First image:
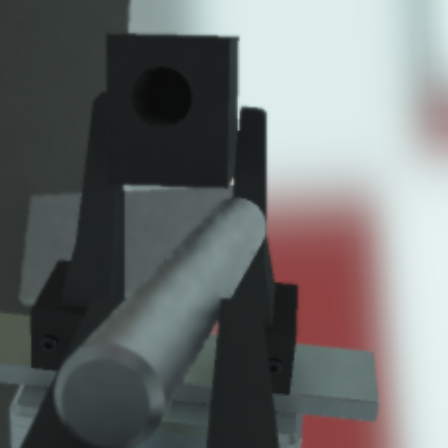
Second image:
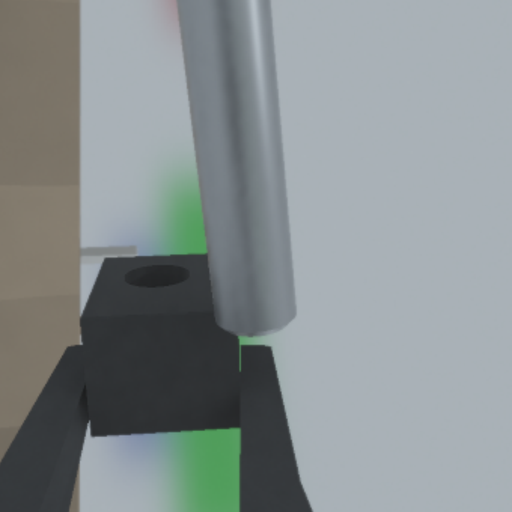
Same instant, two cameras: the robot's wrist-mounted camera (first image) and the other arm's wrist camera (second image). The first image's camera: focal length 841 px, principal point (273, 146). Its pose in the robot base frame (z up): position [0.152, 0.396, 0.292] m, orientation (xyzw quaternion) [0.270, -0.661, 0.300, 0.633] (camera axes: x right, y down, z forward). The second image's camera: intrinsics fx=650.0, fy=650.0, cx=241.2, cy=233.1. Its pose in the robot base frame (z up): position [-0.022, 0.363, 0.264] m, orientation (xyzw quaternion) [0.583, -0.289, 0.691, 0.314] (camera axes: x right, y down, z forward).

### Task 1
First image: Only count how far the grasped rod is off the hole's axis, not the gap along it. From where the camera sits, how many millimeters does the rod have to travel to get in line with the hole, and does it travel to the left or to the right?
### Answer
15.2 mm, to the left

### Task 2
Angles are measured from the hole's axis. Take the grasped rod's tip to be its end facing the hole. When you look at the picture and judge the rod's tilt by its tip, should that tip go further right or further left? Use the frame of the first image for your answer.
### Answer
The tip should go further left.

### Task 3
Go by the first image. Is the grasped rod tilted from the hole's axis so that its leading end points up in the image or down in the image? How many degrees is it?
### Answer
0 deg

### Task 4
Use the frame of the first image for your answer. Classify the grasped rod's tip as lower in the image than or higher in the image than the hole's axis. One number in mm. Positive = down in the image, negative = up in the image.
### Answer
25.8
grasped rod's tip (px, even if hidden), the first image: (237, 225)
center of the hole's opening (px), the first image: (161, 97)
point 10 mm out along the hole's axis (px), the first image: (152, 101)
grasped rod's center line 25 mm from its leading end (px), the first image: (213, 257)
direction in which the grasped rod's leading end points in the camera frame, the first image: [0.12, -0.13, 0.98]
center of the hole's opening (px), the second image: (157, 275)
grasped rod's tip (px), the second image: (256, 322)
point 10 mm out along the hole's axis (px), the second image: (154, 222)
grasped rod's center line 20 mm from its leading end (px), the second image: (243, 189)
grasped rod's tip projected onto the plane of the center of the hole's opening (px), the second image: (256, 328)
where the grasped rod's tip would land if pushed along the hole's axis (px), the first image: (238, 224)

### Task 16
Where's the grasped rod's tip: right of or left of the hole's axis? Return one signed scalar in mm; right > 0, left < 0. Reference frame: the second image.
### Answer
15.8

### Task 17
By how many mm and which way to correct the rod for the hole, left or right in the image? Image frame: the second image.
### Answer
15.8 mm left
